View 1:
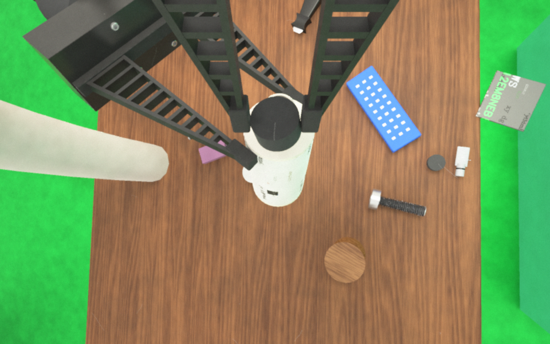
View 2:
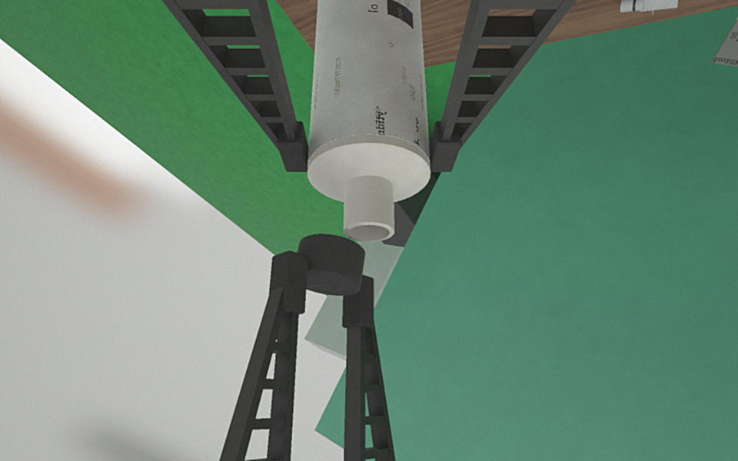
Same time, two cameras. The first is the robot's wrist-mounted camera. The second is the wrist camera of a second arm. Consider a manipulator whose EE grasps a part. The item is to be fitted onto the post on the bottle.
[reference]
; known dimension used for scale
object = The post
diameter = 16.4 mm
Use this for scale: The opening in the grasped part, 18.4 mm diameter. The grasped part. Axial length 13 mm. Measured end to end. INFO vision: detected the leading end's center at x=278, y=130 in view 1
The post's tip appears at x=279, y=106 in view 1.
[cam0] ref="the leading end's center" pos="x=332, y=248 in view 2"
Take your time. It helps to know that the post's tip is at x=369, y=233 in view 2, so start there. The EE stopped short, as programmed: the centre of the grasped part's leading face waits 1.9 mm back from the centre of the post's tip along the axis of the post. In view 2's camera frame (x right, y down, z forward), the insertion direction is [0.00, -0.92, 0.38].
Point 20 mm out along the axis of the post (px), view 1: x=280, y=80
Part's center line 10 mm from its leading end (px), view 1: x=275, y=120
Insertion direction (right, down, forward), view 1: [0.00, 0.39, 0.92]
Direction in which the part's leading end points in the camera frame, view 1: [0.15, 0.35, 0.92]
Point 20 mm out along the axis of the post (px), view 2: x=369, y=294
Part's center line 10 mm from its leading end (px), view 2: x=327, y=276
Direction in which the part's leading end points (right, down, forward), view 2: [0.13, -0.88, 0.46]
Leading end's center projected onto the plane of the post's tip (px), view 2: x=332, y=243
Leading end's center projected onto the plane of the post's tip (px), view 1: x=278, y=132
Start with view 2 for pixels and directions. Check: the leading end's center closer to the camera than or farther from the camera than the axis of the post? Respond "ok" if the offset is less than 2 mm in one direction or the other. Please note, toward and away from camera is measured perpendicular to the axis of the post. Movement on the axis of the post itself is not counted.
Farther
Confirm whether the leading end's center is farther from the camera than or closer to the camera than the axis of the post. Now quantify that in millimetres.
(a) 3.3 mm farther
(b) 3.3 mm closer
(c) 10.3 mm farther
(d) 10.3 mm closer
c
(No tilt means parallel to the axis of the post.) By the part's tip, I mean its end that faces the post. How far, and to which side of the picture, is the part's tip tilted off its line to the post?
8° to the right
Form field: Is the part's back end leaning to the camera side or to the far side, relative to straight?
The back end leans 5° to the camera side.
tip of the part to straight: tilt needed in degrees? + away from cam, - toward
-5°
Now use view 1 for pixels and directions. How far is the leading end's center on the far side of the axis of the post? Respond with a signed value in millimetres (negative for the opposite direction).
-15.8
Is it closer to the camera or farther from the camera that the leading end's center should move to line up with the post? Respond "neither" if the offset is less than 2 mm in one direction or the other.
Farther
